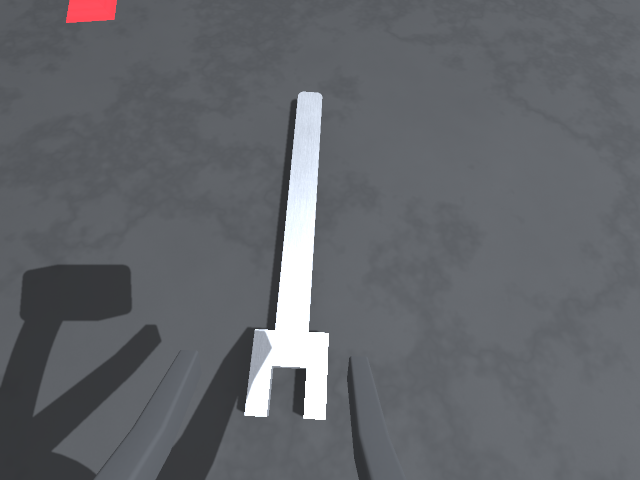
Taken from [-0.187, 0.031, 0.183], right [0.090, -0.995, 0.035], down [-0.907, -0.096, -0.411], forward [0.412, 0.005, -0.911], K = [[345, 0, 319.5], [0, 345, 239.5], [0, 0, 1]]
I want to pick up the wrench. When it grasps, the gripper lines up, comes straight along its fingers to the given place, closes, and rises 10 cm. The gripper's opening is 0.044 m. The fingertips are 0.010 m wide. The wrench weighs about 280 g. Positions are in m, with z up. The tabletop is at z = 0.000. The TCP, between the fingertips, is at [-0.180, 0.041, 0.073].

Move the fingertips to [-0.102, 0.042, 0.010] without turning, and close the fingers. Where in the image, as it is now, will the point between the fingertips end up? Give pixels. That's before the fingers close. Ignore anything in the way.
[302, 226]

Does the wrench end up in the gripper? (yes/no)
yes

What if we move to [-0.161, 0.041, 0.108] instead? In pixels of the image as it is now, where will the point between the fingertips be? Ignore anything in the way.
[273, 265]

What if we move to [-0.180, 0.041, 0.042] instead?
[281, 372]

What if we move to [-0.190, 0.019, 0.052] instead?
[339, 406]

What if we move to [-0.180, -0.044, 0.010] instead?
[467, 394]

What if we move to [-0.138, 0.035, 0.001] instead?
[308, 293]

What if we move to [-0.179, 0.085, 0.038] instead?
[170, 359]

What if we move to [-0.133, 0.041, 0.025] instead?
[297, 269]

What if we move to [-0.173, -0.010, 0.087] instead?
[461, 350]
